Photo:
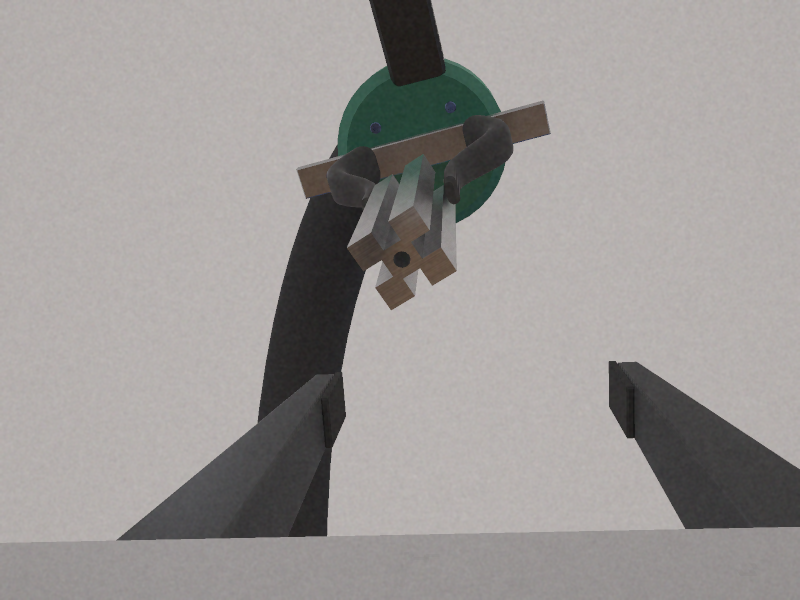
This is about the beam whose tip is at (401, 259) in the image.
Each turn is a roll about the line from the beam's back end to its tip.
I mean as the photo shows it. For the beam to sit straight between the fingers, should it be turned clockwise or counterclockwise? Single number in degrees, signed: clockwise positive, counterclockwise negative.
18
